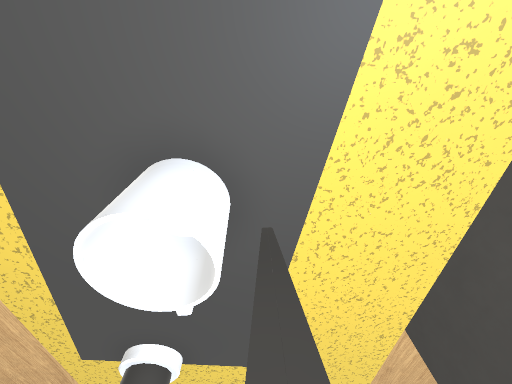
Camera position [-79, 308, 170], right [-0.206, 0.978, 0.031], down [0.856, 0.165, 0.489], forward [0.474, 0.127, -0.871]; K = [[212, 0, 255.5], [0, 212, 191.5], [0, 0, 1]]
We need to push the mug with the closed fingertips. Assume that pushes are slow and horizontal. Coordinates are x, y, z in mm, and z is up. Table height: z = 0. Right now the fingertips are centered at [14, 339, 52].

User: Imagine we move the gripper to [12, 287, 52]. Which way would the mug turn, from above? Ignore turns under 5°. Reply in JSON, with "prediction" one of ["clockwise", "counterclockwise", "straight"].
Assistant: {"prediction": "counterclockwise"}
